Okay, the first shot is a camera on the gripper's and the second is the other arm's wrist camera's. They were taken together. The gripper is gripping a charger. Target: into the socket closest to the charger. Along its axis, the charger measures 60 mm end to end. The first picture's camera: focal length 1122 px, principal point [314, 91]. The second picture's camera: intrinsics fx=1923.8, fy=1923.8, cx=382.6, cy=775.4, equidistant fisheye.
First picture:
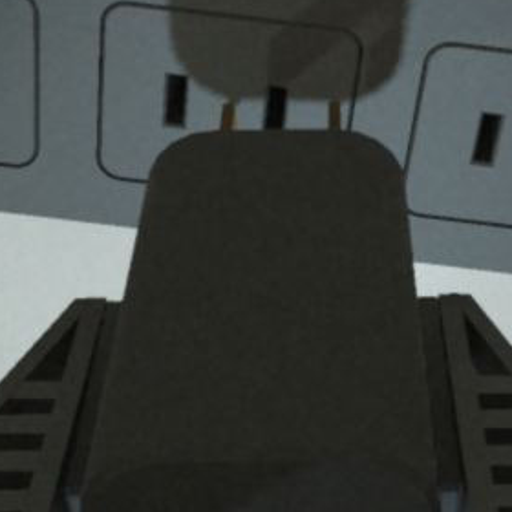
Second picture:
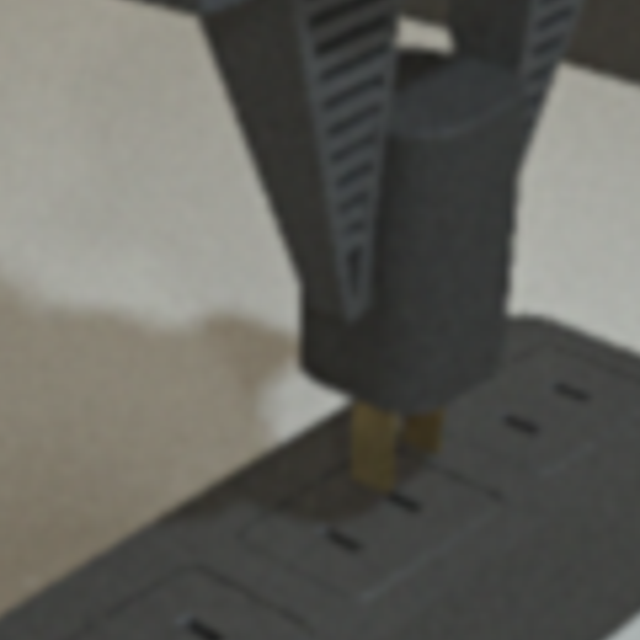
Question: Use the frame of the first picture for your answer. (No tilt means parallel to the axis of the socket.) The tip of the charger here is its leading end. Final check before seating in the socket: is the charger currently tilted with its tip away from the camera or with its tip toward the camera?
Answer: It is tilted with its tip 4° toward the camera.

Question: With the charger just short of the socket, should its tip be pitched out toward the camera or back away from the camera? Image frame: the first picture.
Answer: Back away from the camera

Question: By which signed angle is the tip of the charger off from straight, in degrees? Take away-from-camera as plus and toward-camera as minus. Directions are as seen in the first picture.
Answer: -4°

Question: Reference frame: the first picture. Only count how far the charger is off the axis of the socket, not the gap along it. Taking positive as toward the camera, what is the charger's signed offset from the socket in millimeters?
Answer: +2.0 mm

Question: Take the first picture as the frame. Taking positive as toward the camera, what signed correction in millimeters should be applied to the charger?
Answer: -2.0 mm

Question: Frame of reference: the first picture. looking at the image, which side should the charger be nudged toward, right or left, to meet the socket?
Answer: left

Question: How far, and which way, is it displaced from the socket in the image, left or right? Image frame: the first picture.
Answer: 7.3 mm right

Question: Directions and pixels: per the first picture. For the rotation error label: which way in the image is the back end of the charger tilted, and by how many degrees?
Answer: Right, 3°

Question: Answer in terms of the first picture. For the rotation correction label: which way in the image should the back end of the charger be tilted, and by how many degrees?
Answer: Left, 3°

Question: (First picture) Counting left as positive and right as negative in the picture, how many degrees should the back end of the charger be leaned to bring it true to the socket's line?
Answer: 3°

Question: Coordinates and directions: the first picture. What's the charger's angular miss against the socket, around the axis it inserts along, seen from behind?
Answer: 8 degrees counterclockwise

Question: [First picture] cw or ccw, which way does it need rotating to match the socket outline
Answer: cw

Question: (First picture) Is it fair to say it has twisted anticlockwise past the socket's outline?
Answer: Yes
